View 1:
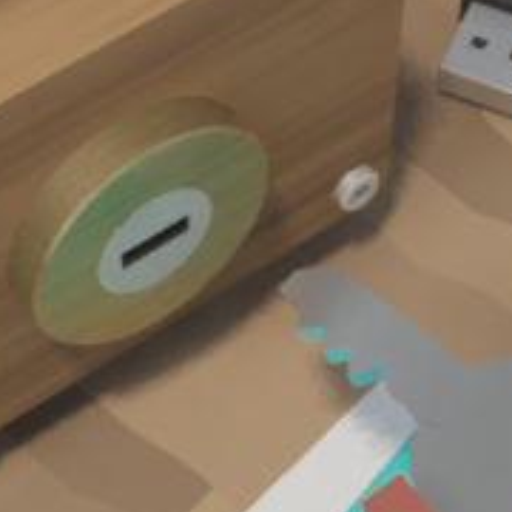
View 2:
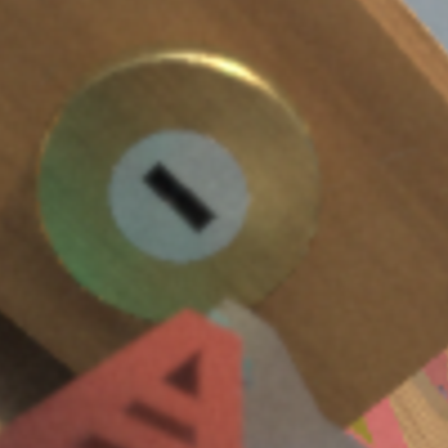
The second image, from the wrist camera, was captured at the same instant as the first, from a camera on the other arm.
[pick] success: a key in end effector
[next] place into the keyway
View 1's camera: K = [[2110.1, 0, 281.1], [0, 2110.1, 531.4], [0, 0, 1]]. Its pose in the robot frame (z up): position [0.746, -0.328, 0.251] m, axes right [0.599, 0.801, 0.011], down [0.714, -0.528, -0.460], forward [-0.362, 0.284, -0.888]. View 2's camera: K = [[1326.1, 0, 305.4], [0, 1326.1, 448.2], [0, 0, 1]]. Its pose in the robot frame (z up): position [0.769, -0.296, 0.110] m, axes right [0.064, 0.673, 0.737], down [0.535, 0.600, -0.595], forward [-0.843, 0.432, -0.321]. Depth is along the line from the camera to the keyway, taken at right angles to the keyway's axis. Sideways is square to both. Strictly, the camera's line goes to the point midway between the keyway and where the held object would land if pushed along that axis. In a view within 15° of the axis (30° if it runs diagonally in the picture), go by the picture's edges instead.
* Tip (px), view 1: (291, 285)
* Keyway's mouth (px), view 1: (155, 241)
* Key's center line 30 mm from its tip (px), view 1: (500, 446)
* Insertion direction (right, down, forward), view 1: [-0.60, -0.71, 0.36]
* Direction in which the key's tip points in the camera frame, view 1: [-0.67, -0.58, 0.47]
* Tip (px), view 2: (227, 313)
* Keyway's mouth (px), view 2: (179, 197)
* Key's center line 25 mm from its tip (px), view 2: (285, 435)
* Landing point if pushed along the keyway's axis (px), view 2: (225, 265)
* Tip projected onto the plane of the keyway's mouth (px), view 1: (224, 211)
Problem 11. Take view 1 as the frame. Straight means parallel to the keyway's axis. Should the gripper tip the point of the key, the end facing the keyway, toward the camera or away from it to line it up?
Toward the camera
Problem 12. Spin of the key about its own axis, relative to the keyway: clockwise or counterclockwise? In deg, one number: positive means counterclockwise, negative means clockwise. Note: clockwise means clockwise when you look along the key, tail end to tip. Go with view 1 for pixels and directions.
16
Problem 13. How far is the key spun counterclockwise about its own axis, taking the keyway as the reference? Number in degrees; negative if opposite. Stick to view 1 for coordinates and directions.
16
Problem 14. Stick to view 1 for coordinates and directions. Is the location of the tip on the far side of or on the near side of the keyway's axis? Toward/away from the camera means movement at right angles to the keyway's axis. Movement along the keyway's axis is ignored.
Far side
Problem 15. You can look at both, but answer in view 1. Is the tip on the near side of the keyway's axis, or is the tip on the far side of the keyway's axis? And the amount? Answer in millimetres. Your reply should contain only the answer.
Far side, 5.0 mm
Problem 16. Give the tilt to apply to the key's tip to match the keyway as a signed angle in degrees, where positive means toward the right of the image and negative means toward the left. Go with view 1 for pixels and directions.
+9°
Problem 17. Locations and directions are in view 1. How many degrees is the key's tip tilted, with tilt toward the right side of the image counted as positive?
-9°
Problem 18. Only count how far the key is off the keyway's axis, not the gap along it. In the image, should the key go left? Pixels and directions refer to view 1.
Yes
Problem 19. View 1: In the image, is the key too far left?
No
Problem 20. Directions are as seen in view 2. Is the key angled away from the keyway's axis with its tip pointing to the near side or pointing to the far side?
Far side
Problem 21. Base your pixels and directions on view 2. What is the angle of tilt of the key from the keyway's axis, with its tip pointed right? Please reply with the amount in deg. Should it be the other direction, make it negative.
-11
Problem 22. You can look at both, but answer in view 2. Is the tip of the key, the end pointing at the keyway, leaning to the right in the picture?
No
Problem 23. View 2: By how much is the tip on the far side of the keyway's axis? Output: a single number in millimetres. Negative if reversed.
7.6
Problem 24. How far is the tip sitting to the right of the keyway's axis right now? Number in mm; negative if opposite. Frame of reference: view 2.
4.9
